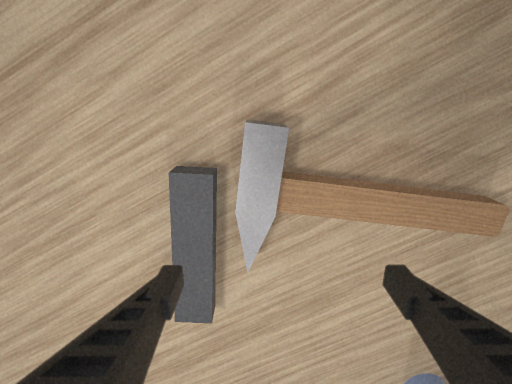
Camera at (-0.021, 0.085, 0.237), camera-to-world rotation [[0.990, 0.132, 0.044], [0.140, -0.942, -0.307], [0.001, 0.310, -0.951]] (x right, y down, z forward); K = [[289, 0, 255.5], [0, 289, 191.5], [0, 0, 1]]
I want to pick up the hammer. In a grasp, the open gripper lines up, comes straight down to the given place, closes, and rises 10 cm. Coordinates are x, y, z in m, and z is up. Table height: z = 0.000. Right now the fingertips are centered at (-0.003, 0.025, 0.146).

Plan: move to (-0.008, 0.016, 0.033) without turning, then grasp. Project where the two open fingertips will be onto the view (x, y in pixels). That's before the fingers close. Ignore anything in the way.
(212, 196) and (309, 196)

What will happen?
The fingers miss it, and close on air.

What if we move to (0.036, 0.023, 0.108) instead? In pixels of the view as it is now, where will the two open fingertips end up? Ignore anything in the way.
(279, 244) and (426, 243)
